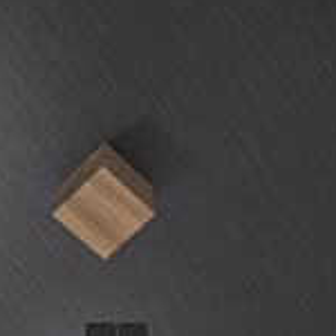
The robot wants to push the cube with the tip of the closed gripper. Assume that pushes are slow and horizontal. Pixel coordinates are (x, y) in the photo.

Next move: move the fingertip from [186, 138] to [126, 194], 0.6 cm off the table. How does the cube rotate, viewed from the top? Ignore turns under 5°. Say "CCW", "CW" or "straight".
CW
